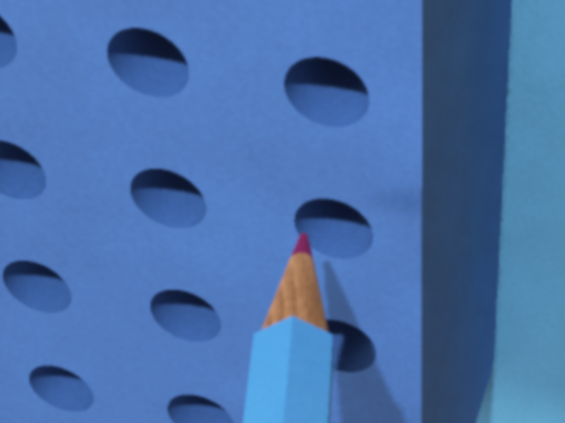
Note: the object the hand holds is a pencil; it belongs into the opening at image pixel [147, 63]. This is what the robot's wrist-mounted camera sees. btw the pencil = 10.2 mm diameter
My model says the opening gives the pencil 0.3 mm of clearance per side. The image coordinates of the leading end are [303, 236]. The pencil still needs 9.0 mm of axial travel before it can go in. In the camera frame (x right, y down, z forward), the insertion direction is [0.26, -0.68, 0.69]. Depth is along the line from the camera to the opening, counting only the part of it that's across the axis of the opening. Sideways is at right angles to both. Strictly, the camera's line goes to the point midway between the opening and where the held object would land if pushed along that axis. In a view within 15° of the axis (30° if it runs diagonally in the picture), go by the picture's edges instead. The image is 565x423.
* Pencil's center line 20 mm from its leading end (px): [295, 333]
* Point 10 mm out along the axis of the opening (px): [117, 113]
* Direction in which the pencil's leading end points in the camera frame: [0.00, -0.56, 0.83]
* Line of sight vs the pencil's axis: 34 degrees
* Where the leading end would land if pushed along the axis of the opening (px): [324, 189]
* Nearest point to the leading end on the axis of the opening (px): [120, 108]
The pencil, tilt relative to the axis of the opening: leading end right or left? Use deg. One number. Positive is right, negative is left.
-9
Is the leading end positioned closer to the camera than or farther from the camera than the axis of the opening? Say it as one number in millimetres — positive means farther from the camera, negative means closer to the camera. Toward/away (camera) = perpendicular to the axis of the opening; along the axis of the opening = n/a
5
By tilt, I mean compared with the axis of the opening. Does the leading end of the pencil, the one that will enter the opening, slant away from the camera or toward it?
away
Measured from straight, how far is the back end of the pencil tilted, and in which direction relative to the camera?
16°, toward the camera
